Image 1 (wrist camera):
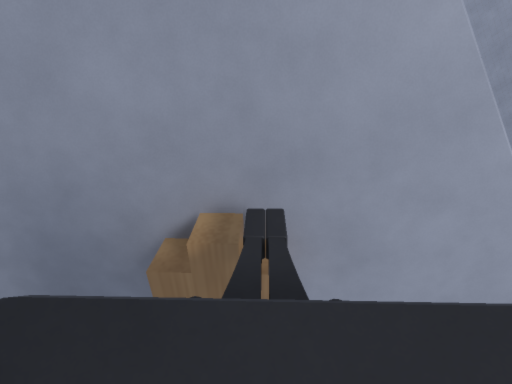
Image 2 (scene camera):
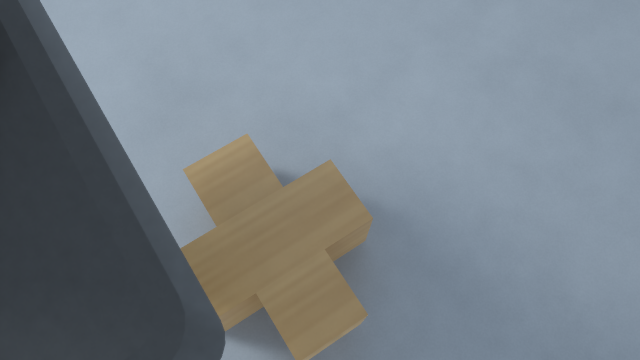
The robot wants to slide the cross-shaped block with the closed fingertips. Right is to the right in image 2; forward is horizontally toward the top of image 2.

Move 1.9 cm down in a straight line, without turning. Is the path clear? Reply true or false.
true
